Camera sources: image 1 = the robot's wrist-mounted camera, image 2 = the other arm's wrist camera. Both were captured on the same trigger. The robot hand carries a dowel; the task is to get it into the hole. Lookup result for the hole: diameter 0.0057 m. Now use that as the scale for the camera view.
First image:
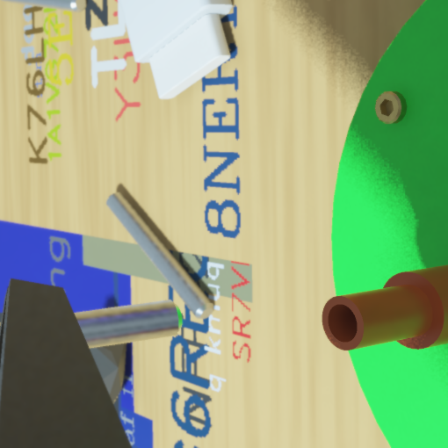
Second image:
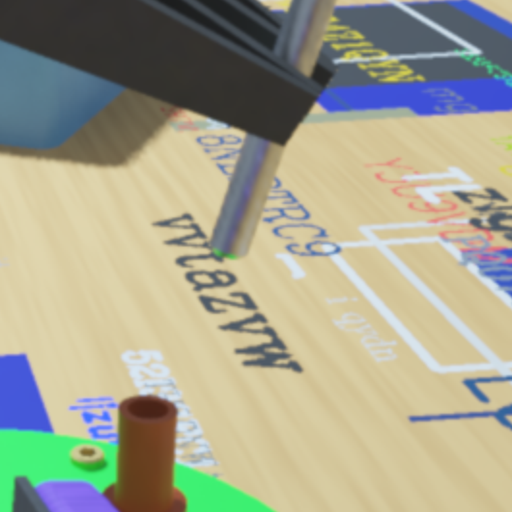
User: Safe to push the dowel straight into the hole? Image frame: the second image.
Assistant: No. Tilt the dowel's tail end 15° left and 8° to the near side, pivoting on its tip. Move the dowel 9.1 mm left. Then slide it straight in.
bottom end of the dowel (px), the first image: (177, 316)
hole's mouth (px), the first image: (342, 323)
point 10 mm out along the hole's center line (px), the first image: (292, 332)
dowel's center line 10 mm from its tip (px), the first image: (112, 326)
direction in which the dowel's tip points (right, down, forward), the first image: [0.97, -0.10, 0.21]
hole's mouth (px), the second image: (147, 408)
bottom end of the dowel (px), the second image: (226, 254)
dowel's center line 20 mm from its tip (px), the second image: (276, 109)
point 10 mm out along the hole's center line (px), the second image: (150, 344)
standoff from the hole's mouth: 23.9 mm
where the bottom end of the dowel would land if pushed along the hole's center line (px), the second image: (215, 414)
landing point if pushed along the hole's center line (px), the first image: (299, 296)
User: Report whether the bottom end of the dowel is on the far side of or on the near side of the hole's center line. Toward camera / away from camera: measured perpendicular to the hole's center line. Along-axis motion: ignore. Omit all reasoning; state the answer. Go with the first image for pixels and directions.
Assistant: far side
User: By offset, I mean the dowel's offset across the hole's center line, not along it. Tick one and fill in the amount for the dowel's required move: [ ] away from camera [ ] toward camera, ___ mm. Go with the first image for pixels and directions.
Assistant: Toward camera, 7.6 mm
